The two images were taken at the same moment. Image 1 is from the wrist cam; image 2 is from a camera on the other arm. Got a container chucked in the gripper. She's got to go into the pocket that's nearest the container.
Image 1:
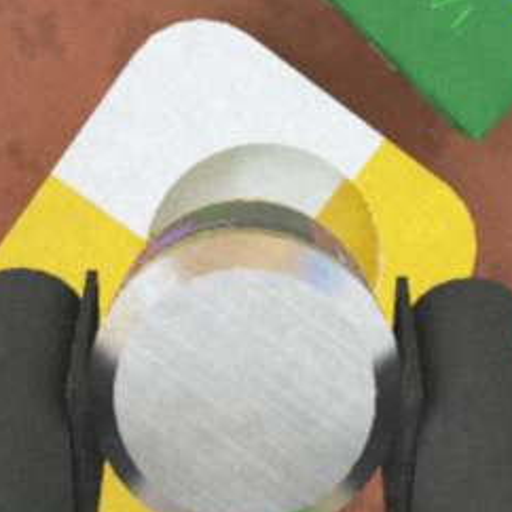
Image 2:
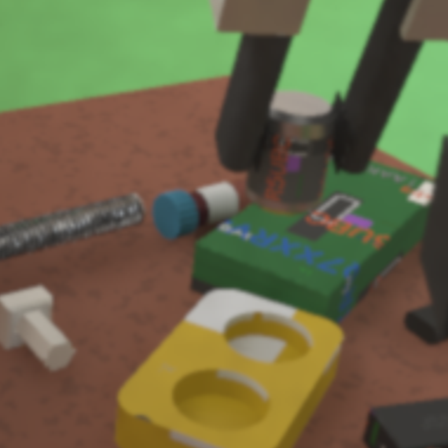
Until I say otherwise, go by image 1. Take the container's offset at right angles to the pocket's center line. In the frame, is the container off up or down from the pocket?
up
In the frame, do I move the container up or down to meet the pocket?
down
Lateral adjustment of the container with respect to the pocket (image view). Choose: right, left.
Right
